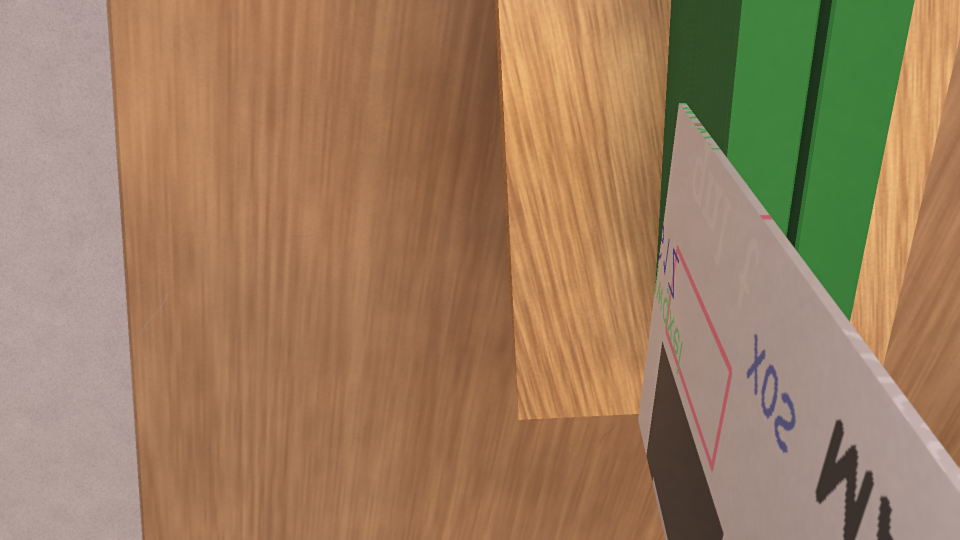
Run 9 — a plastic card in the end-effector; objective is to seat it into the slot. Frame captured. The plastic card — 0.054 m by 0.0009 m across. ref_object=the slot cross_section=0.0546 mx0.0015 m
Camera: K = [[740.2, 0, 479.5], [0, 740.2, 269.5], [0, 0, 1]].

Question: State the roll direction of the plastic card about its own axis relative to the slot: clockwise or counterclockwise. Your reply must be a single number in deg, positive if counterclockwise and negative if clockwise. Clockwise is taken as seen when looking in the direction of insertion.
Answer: -4
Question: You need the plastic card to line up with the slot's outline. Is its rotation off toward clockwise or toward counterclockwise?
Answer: It's off toward clockwise.
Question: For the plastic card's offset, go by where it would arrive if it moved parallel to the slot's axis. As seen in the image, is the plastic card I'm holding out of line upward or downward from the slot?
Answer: downward
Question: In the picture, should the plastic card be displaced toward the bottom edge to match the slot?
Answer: No
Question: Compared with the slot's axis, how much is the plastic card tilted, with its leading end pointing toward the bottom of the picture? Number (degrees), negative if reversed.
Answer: 0
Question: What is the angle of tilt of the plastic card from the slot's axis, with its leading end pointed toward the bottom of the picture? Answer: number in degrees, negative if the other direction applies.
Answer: 0
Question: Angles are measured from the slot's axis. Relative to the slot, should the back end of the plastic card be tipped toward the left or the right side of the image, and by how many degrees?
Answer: Toward the right side, 2 degrees
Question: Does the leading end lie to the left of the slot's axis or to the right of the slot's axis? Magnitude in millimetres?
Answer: Left, 21.6 mm
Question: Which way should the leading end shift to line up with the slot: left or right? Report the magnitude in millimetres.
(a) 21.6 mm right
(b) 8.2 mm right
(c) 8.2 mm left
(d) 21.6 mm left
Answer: a
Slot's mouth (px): [804, 156]
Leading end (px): [659, 278]
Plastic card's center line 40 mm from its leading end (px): [725, 465]
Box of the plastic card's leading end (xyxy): [638, 112, 684, 412]
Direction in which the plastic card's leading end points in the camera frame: [0.04, -0.47, 0.88]
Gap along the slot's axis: 7.7 mm
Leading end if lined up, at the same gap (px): [825, 174]
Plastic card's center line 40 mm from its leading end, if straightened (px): [741, 464]
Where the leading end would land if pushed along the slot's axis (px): [648, 255]
